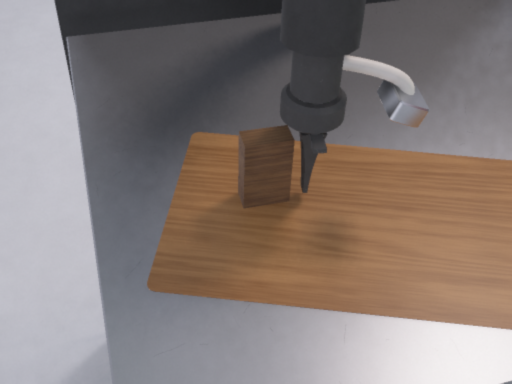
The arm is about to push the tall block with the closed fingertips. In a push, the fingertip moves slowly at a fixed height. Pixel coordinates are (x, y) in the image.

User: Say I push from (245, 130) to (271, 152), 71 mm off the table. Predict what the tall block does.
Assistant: It starts to tip over.

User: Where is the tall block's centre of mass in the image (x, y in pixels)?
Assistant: (265, 167)
